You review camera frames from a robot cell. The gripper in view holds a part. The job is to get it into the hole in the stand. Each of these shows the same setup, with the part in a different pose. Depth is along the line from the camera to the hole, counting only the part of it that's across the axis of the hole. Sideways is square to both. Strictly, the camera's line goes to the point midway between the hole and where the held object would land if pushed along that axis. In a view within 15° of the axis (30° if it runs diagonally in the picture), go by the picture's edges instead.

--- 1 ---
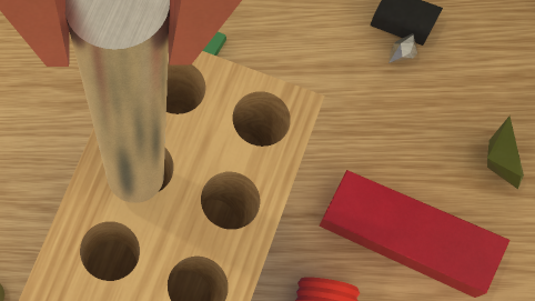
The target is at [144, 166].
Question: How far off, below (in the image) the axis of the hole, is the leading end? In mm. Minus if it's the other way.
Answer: +6.2
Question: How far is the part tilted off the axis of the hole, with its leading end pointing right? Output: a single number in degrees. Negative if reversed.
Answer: +3
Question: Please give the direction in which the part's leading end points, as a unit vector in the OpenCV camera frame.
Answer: [0.07, 0.25, 0.96]

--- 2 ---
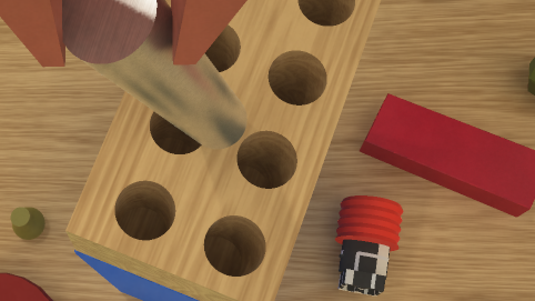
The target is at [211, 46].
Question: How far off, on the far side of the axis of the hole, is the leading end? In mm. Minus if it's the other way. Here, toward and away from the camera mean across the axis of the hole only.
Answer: -31.1
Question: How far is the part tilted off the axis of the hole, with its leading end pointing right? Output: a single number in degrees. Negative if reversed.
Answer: +15
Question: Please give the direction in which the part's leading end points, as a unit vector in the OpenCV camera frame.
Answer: [0.34, 0.07, 0.94]

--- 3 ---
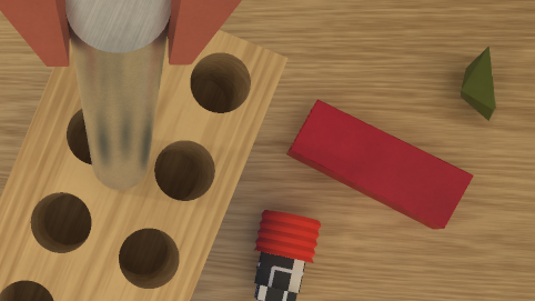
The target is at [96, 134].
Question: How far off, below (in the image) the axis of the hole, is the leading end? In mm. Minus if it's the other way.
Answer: +9.8
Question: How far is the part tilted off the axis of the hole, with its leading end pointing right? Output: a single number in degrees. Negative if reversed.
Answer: +1
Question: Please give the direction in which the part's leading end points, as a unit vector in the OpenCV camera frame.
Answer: [0.02, 0.21, 0.98]

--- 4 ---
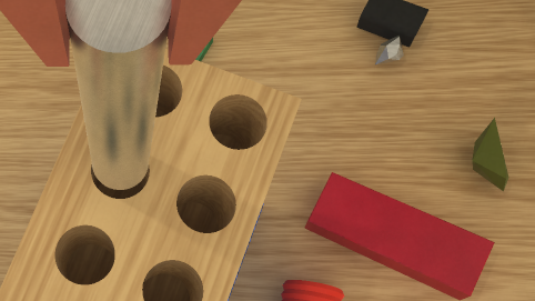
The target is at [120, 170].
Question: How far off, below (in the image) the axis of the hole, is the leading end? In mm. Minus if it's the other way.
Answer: 0.0
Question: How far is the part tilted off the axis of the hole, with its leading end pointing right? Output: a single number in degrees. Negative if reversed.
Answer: 0
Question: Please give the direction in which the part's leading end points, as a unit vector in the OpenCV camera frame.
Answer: [0.02, 0.21, 0.98]

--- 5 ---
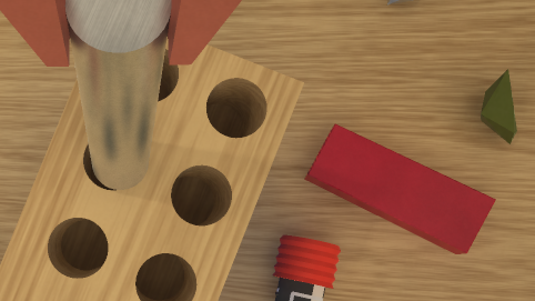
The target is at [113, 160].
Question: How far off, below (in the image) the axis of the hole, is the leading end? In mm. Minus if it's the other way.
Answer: +1.1
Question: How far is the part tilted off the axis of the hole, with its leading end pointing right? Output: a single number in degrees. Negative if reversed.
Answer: 0
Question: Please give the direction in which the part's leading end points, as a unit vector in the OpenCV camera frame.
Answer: [0.02, 0.21, 0.98]

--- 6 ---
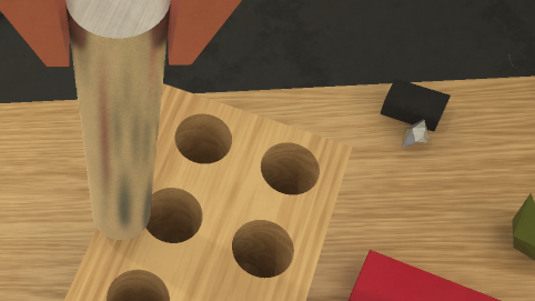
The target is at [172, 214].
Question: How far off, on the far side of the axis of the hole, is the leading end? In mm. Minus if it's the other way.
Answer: -5.0
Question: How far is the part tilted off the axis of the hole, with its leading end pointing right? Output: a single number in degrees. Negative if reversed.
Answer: 0
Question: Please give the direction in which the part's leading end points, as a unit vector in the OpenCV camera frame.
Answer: [0.02, 0.38, 0.92]

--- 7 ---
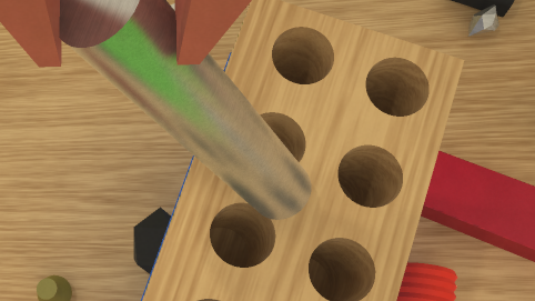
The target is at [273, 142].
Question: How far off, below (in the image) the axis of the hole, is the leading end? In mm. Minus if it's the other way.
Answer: +17.7
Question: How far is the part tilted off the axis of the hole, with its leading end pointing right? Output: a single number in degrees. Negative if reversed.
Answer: +31
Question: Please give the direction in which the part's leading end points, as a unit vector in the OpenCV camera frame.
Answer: [0.52, 0.31, 0.79]

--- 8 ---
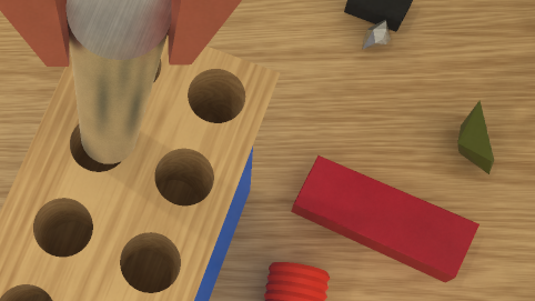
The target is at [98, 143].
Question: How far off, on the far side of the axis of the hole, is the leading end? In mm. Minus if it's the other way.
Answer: -0.7
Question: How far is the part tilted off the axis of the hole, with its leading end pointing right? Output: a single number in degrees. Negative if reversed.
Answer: -2
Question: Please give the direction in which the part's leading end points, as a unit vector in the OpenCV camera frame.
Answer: [-0.02, 0.11, 0.99]
